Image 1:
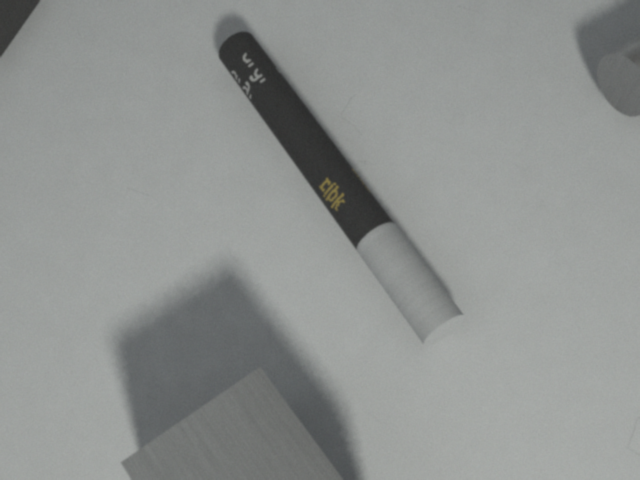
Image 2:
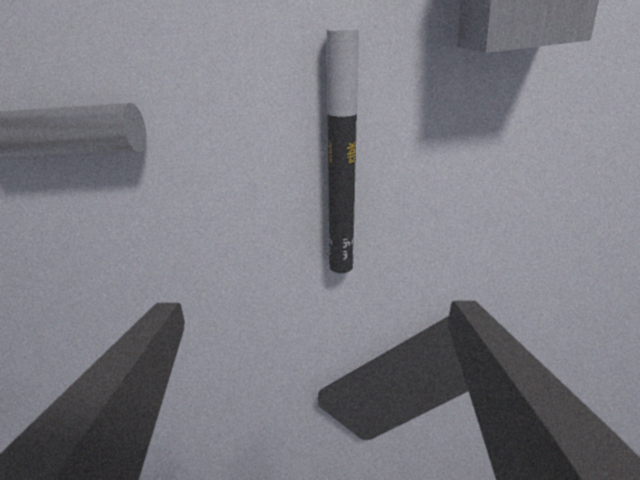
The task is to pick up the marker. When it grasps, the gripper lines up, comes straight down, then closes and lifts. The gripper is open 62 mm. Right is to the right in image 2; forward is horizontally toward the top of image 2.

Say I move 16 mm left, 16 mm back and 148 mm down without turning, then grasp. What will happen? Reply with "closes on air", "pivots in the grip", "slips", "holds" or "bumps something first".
bumps something first
